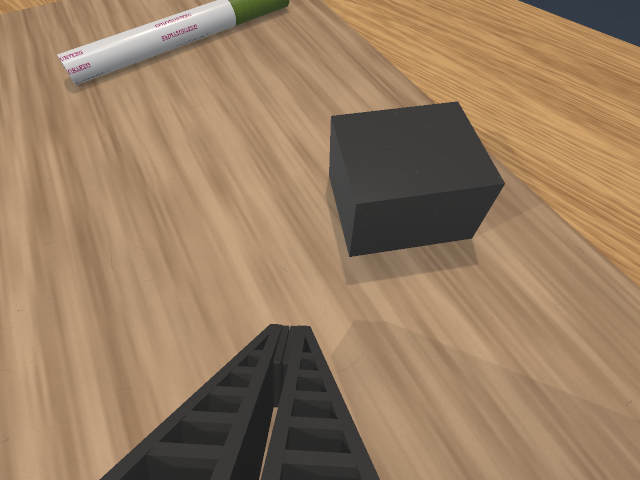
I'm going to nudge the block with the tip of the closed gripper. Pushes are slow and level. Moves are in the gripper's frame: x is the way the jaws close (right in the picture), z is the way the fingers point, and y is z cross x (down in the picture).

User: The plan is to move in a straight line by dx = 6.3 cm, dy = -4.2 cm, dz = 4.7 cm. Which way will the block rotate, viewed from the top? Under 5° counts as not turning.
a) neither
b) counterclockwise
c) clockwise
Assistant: b

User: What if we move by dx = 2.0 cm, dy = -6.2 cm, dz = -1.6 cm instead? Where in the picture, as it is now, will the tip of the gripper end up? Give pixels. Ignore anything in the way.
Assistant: [387, 110]

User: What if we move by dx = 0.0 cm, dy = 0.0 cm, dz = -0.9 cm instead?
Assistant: [285, 364]
